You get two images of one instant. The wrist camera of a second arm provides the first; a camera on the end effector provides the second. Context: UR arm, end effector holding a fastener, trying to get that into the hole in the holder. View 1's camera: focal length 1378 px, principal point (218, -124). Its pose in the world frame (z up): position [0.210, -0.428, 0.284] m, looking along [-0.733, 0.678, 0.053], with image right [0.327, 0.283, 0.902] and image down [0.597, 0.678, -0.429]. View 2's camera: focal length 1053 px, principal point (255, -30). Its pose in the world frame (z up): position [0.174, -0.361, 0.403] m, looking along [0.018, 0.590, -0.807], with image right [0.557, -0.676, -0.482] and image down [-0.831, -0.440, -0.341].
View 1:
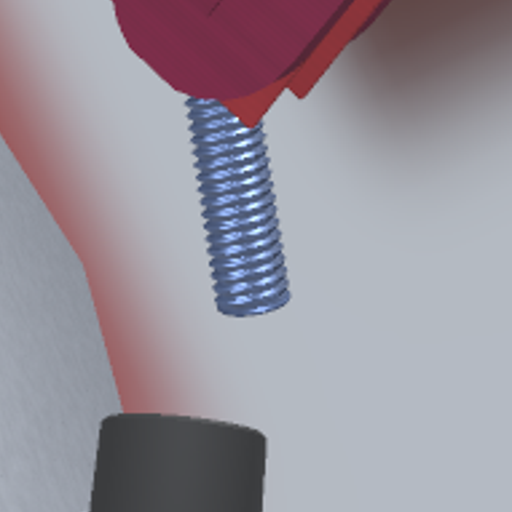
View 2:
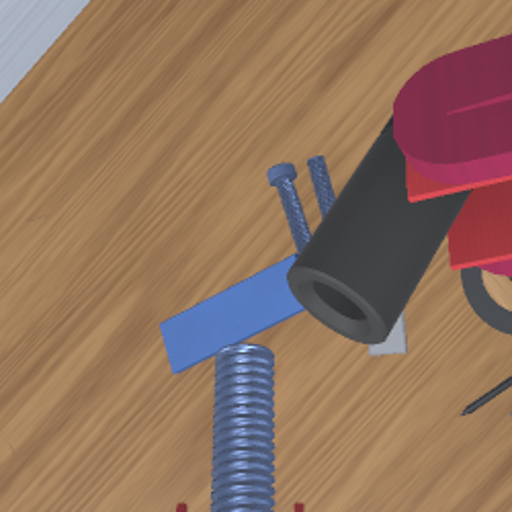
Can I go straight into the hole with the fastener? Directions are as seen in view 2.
Not yet. Swing the fastener's tail end 32° left and 8° away from the camera, pivoting on its tip. Shift the fastener 6.7 mm right and 2.0 mm away from the camera. Then slide it straight in.
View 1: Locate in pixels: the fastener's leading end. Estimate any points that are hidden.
(254, 304)
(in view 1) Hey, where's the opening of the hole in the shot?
(184, 427)
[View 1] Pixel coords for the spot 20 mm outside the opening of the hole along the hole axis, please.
(204, 220)
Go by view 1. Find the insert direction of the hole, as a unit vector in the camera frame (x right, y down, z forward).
[-0.09, 0.87, -0.49]
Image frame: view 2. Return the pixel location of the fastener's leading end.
(244, 354)
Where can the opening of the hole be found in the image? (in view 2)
(334, 308)
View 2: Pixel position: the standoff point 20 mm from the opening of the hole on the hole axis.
(255, 436)
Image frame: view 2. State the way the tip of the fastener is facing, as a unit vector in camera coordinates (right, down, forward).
[0.01, -0.75, 0.66]
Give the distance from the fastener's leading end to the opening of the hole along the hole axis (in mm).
12.9 mm
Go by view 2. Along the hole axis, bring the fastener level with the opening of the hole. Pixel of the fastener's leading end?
(296, 275)
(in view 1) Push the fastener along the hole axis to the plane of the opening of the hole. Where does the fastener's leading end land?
(243, 438)
